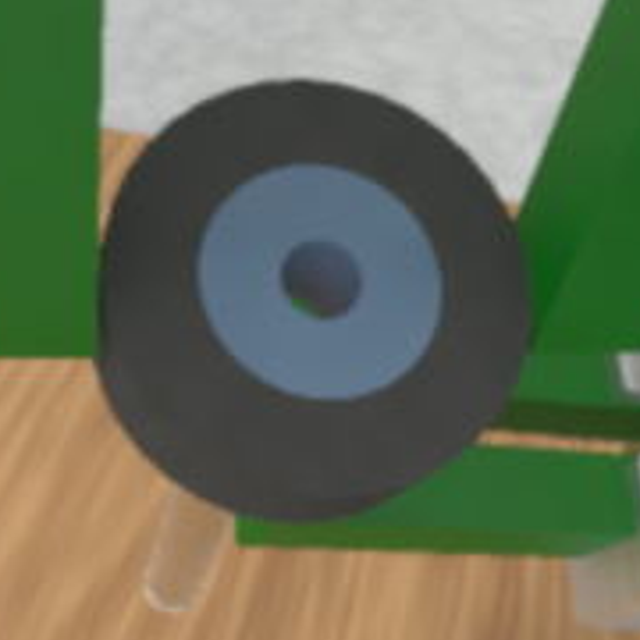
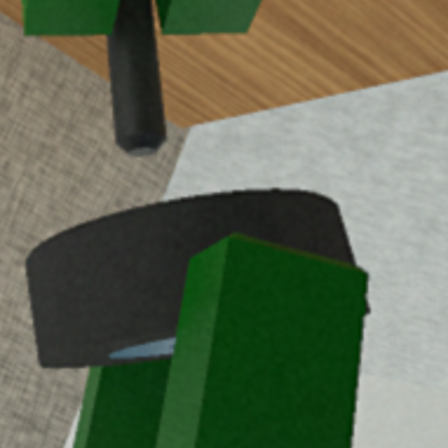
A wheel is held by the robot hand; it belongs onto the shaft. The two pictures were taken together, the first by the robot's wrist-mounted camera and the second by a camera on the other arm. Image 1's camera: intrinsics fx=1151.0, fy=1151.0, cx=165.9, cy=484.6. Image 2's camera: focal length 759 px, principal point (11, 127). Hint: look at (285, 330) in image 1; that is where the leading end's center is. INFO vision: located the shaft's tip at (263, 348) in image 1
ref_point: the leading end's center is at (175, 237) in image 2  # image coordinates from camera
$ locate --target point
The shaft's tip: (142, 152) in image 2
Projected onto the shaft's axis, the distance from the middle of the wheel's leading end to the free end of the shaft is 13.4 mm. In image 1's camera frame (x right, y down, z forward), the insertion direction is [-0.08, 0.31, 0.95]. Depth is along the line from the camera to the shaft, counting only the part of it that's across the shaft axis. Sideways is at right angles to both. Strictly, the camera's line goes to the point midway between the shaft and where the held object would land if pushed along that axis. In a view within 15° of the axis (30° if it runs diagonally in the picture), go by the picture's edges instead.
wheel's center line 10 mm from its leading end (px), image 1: (308, 298)
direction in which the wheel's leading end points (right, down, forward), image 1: [-0.15, 0.22, 0.97]
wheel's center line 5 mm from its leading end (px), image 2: (183, 270)
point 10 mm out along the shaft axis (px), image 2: (148, 215)
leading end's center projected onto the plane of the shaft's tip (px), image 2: (166, 151)
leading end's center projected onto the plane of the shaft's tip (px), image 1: (266, 376)
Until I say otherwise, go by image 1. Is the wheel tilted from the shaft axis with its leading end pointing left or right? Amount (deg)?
5° left
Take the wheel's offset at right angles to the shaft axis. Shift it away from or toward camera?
Away
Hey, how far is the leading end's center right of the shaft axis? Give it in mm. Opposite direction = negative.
+2
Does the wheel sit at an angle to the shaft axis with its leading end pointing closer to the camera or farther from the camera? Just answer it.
farther
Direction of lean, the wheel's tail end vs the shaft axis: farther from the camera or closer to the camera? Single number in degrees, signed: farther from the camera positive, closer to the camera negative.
-3
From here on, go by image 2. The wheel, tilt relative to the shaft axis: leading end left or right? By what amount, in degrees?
6° left
